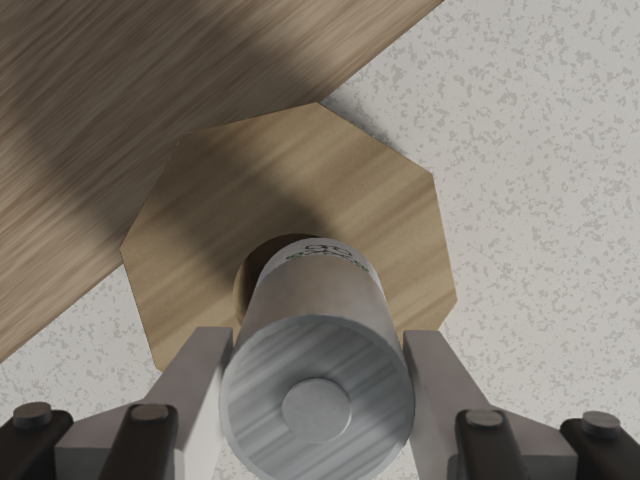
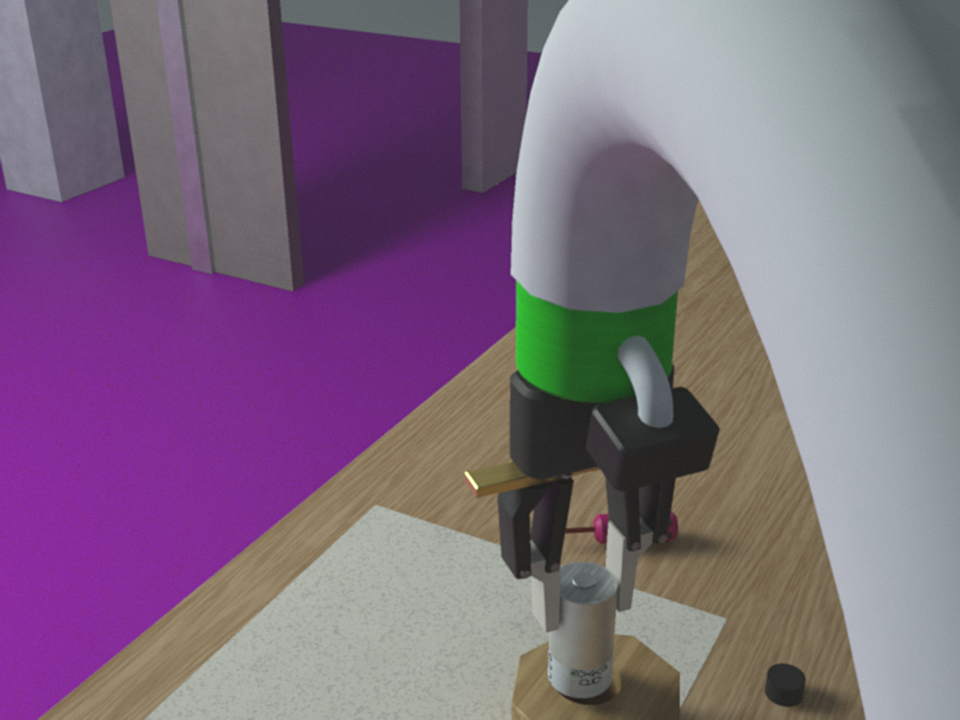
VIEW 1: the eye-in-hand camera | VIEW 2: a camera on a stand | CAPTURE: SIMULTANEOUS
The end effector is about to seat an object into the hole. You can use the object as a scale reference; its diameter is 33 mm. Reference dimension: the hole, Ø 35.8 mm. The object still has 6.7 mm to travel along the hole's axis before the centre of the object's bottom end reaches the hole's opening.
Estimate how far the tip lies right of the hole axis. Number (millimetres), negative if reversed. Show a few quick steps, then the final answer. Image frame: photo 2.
Tip at [579, 675], hole at [587, 680]
Gap along the axis ≈ 6.7 mm
Pushed straight in, it lands at [579, 685]
Its miss has a component of 7.5 px left
Scale that way ≈ 1.93 px/mm
Offset = 7.5 / 1.93 = 3.9 mm
=> -3.9
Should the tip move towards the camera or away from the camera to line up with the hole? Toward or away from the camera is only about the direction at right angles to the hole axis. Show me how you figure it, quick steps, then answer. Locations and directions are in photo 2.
Photo 2: tip at [579, 675], hole at [587, 680]
Photo 1: tip at [318, 299], hole at [298, 298]
Let g be the gap along the axis, d the offset away from photo 2's camera, and s the offset to the right in photo 2
s ≈ -3.9 mm
In photo 2 it looks 2.0 mm out along the axis: 0.73 g + 0.69 d = 2.0
In photo 1 it looks -0.3 mm out along the axis: 0.3 g + 0.88 d - 0.36 s = -0.3
Solving: g = 6.7 mm, d = -4.2 mm
=> Away
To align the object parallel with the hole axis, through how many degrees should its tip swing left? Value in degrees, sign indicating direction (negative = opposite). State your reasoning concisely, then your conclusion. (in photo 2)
Tip at [579, 675]
50 mm back along its center line: [583, 599]
If it were straight, that would be at [583, 599]
The difference has a component of 0.0 px left
At about 2.02 px/mm, that's 0.0 / 2.02 = 0.0 mm
Its tail end leans asin(0.0 / 50) = 0° that way
=> 0
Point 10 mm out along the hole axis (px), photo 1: [297, 309]
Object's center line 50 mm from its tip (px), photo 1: [317, 380]
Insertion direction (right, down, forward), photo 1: [0.00, -0.21, 0.98]
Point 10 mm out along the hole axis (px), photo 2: [587, 665]
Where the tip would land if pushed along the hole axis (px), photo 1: [318, 292]
